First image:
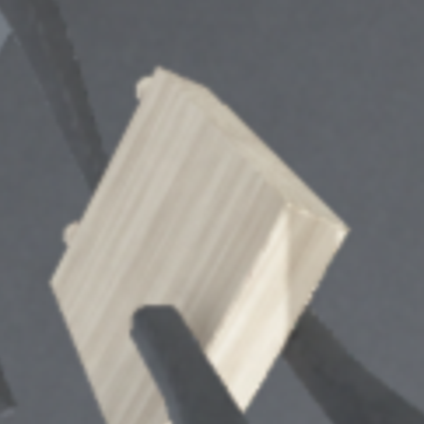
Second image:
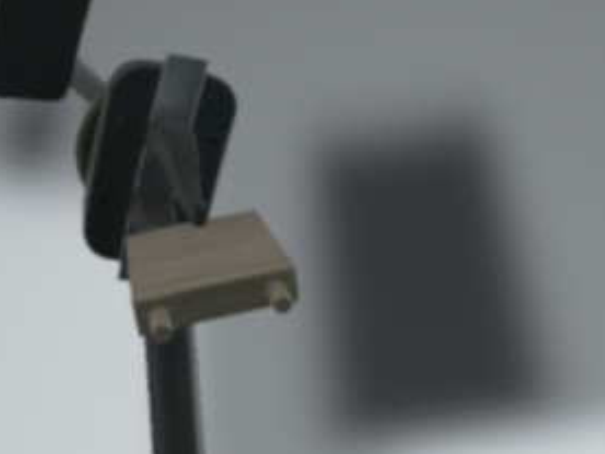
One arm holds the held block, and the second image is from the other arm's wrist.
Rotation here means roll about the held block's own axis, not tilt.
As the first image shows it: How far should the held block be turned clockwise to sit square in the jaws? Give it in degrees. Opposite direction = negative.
-22

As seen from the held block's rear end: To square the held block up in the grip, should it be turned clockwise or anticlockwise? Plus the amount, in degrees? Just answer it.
Anticlockwise, 22°

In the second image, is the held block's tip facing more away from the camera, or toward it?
Toward

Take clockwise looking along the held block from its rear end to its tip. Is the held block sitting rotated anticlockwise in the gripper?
No
